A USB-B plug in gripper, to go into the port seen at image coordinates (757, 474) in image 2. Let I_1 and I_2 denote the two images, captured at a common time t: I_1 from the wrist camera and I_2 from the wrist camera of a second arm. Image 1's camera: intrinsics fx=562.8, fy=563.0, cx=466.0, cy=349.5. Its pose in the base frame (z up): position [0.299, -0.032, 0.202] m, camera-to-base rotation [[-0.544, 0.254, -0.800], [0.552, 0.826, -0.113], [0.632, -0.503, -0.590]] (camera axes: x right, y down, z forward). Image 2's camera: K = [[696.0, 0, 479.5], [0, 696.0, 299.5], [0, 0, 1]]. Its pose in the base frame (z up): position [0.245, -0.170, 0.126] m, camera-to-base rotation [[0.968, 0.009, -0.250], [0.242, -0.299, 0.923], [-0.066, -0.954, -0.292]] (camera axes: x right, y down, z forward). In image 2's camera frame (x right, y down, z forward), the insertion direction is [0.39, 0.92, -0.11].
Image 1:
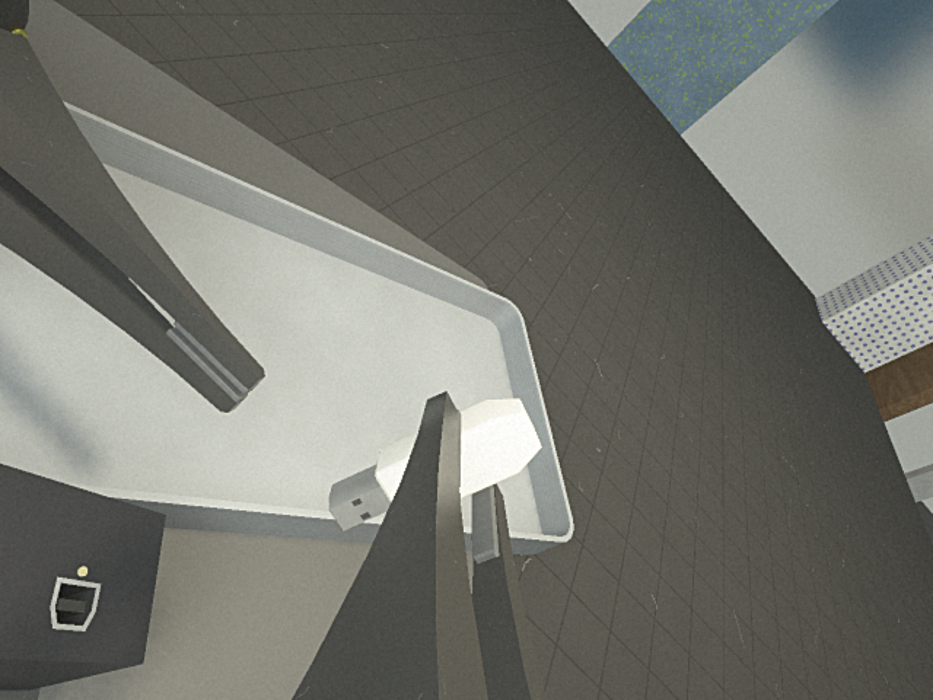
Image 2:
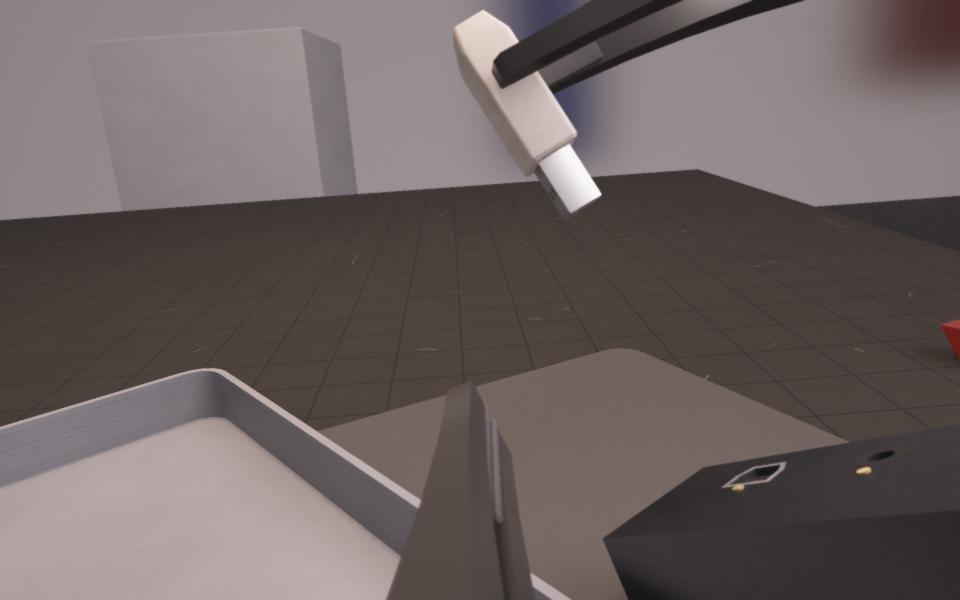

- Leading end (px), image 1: x=338, y=509
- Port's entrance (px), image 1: x=74, y=604
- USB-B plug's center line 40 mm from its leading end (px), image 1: x=518, y=428
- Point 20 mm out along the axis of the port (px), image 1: x=151, y=584
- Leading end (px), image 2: x=583, y=208
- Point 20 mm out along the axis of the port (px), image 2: x=711, y=375
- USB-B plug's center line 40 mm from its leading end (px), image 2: x=475, y=39
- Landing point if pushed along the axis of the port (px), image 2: x=711, y=493
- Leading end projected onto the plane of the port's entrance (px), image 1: x=106, y=574

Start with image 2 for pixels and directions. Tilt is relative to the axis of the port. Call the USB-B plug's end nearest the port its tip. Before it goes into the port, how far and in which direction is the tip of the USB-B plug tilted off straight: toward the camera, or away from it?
6° away from the camera

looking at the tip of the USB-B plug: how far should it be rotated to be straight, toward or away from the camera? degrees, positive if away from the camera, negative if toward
-6°

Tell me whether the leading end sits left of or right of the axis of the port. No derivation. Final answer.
Left

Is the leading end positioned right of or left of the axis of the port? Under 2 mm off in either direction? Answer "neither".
Left

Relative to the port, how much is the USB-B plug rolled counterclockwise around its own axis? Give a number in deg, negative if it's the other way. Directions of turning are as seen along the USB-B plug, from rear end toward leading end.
-36

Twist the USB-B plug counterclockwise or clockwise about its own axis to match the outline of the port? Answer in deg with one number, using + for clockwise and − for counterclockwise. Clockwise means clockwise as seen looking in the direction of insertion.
-36

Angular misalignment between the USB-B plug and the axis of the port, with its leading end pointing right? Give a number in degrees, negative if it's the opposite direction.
8

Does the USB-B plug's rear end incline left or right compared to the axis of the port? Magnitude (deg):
Left, 8°
